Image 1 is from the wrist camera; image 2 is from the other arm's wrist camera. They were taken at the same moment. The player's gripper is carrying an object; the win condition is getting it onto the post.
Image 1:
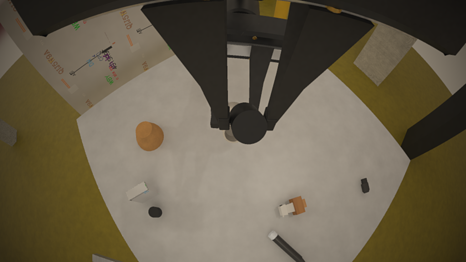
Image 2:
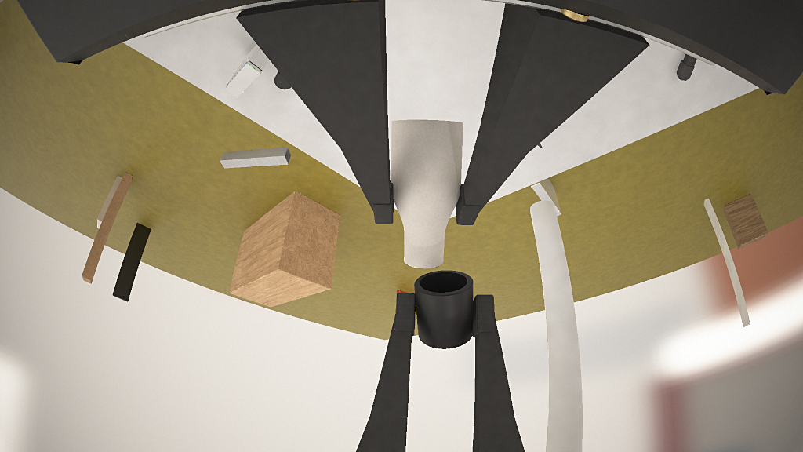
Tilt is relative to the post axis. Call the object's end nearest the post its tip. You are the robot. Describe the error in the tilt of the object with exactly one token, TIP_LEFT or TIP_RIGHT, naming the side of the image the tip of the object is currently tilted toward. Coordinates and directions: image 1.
TIP_LEFT

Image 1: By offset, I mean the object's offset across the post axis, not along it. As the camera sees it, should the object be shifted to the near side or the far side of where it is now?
the far side

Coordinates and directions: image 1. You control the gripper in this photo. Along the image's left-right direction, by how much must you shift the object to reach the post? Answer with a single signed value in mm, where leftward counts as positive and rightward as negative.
+10 mm

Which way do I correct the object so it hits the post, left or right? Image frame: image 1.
left

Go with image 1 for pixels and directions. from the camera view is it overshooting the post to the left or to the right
to the right
